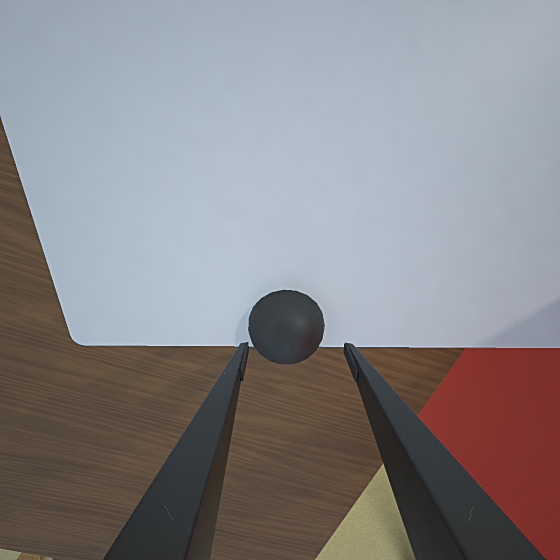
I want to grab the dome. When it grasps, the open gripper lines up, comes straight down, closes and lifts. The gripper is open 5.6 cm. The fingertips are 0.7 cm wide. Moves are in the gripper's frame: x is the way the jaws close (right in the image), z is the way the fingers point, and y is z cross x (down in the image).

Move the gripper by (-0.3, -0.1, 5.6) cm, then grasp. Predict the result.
A finger catches its edge, and pushes it aside.

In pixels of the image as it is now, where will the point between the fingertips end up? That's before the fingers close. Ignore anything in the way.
(288, 304)

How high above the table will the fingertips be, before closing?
1.8 cm

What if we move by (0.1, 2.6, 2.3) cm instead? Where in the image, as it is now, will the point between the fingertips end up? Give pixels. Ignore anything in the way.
(294, 358)

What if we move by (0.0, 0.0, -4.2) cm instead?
(302, 404)

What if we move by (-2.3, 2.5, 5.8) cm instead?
(263, 331)

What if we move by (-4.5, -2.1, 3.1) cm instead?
(227, 293)

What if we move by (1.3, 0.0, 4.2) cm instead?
(310, 313)

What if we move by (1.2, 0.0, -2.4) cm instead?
(322, 374)

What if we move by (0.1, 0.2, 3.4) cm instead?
(294, 321)

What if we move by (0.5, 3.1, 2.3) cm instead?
(300, 363)
